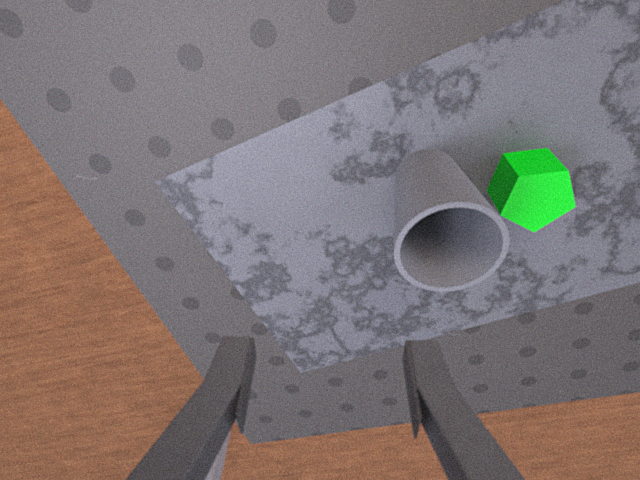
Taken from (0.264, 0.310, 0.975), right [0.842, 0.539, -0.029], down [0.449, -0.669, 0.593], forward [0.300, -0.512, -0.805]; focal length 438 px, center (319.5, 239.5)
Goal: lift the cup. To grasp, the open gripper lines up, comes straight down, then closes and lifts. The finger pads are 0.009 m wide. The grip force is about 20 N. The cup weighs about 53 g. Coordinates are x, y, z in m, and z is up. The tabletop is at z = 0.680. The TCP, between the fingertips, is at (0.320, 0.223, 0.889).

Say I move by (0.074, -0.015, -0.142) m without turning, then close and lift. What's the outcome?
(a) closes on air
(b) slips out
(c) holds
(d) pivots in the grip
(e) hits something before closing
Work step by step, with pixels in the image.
Open fingertips: (382, 226) and (453, 227)
Their height above the table: 0.067 m
Way in: clear.
The fingers overlap it by 0.022 m from their tips.
Width at the pads: 0.004 m
Once gripped, the pads press on it head-on.
Weight: about 53 g
Center of mass: (436, 207), 0.030 m horizontally from the middle of where it's gripped
The pads can hold that.
Answer: c

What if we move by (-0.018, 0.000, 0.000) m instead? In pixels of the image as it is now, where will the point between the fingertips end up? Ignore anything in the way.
(275, 324)

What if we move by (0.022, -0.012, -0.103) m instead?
(354, 219)

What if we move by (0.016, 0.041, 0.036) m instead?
(513, 409)

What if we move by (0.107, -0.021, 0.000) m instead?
(525, 479)

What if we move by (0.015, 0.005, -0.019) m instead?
(375, 313)

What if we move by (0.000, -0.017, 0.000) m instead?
(299, 378)

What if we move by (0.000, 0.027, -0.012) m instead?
(381, 264)
